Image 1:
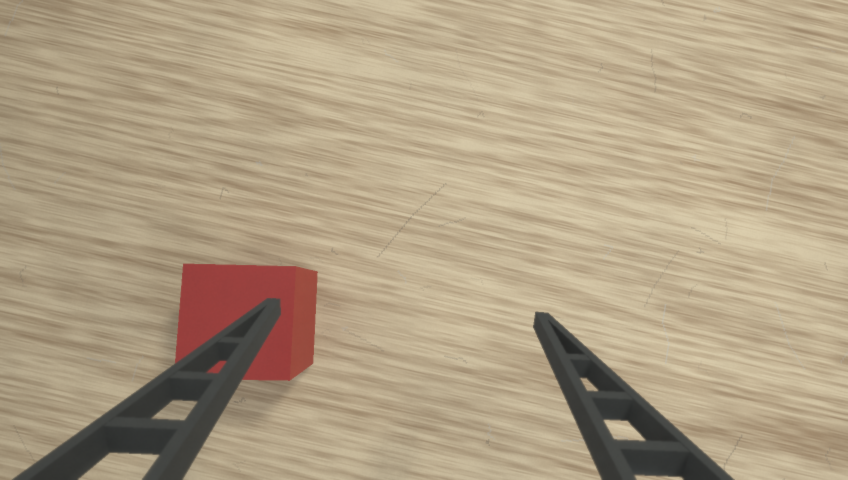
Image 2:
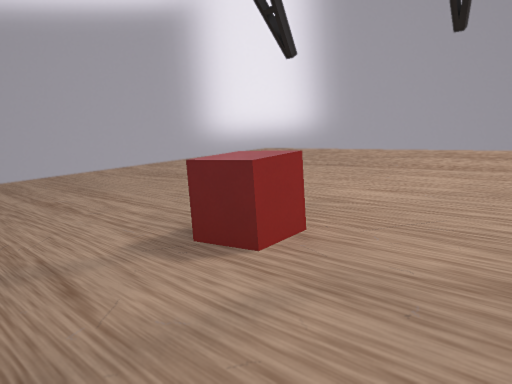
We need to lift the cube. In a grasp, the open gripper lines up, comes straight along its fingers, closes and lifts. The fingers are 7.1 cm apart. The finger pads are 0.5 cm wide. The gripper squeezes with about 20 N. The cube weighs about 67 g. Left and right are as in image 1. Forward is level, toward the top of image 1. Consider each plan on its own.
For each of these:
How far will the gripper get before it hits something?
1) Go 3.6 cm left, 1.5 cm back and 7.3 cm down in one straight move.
About 5.0 cm
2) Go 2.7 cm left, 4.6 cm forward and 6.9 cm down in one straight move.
All the way
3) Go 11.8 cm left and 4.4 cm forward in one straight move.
All the way
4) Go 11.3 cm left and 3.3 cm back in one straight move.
All the way
